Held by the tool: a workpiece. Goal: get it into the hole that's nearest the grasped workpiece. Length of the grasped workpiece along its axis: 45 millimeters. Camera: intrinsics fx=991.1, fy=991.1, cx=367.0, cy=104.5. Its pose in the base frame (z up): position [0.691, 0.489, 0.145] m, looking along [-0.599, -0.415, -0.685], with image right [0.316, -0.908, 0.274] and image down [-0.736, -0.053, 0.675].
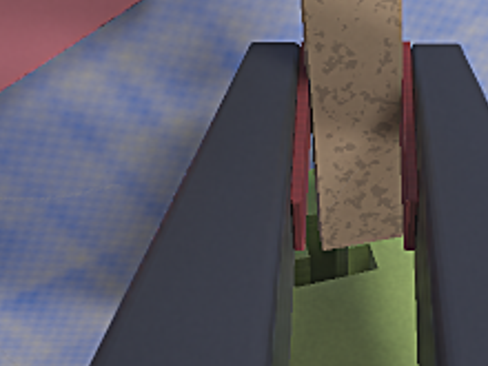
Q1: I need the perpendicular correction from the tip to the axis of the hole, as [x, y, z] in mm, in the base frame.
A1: [-0.9, 2.8, -4.6]
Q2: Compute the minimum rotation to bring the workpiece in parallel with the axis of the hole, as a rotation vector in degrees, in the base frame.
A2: [2, -6, -1]
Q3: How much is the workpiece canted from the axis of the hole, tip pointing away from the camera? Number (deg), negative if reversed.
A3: -5.6
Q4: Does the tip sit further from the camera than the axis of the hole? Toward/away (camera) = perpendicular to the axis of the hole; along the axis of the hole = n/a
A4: no
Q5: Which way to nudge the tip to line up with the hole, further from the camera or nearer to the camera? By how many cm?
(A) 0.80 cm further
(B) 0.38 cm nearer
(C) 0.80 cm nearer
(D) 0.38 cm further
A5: D
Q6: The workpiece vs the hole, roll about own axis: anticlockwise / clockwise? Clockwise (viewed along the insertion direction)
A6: clockwise
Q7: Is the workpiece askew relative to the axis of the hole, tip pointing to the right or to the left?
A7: right
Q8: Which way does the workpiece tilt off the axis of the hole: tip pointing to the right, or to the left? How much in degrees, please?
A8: 2.0 deg right
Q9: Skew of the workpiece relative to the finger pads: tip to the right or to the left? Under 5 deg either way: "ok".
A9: ok
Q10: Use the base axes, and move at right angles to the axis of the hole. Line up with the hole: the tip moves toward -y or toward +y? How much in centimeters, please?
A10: 0.28 cm +y
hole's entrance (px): [326, 245]
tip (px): [355, 216]
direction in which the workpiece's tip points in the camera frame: [0.03, 0.78, 0.63]
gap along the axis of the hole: 1.09 cm
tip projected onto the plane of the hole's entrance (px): [355, 266]
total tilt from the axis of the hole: 6.0 deg
